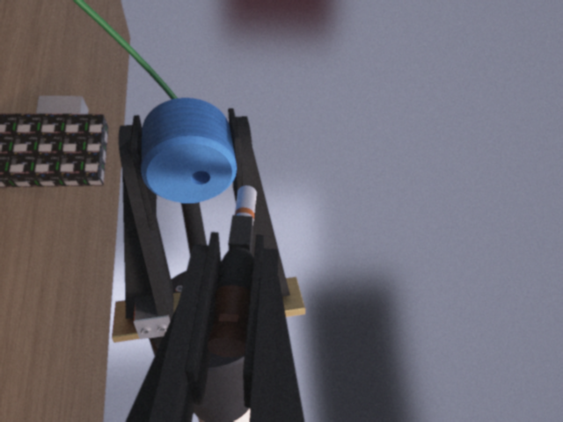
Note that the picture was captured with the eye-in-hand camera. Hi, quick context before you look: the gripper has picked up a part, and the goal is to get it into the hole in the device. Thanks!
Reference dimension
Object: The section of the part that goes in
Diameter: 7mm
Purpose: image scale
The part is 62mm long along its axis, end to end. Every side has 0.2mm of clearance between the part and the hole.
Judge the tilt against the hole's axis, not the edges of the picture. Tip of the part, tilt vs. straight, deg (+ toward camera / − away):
-3.6°
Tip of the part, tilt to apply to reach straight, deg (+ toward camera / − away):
3.6°
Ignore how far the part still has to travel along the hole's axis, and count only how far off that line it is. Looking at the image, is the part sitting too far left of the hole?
No
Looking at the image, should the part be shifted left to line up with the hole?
Yes
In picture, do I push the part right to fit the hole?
No
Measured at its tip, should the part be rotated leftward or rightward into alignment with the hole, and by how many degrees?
Leftward, 12.7°
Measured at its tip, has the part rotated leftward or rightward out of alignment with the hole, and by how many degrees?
Rightward, 12.7°
